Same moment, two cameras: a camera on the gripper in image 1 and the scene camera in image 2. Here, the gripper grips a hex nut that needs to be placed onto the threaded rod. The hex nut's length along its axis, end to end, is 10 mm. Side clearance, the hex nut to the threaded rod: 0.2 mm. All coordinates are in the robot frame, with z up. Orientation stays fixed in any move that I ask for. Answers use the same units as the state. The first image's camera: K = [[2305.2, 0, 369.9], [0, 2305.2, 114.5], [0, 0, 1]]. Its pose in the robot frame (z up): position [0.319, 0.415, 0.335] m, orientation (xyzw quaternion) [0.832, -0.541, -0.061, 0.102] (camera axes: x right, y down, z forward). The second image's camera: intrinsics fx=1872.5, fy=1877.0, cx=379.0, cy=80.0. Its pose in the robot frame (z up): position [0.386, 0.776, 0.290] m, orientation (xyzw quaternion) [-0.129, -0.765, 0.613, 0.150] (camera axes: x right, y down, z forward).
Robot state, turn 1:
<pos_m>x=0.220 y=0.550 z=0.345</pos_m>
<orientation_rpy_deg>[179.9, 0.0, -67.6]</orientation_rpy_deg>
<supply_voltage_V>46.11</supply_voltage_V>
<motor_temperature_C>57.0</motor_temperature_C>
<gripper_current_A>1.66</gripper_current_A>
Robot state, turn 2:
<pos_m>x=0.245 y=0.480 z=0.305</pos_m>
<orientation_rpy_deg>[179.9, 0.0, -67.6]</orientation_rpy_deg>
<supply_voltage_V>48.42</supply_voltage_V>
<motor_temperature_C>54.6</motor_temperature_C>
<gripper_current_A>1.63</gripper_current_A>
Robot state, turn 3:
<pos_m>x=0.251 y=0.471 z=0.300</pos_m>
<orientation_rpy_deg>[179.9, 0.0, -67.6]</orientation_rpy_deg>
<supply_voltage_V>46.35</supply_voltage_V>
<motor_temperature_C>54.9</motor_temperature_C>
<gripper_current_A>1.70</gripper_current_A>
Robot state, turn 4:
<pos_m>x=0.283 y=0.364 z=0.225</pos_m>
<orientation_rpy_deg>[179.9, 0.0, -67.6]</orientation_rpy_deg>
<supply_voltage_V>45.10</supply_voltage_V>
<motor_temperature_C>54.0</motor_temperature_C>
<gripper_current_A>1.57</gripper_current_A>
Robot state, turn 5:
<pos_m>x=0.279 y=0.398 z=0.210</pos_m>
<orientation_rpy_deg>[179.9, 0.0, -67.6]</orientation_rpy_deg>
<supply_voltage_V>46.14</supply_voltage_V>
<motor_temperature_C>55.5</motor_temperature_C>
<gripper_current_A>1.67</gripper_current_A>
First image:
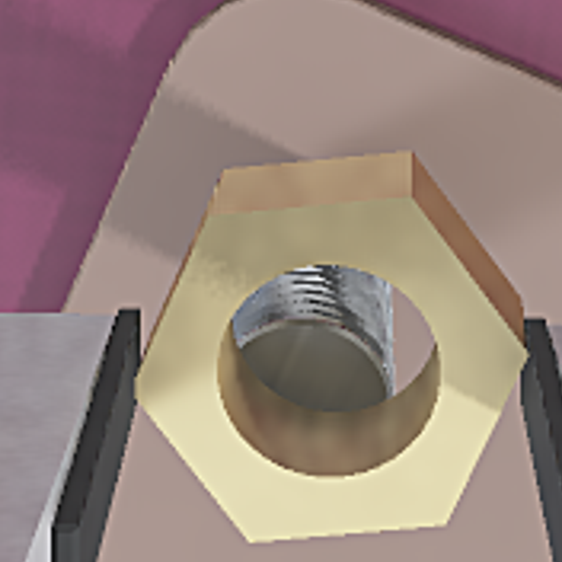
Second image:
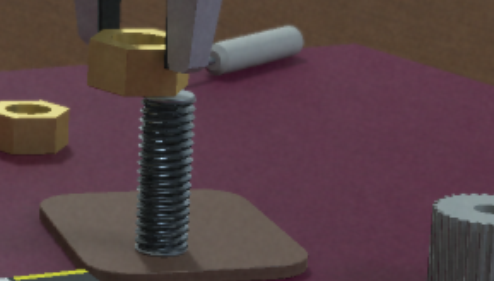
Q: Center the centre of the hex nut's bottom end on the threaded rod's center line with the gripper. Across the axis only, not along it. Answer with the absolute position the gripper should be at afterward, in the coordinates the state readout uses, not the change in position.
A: x=0.272 y=0.397 z=0.210
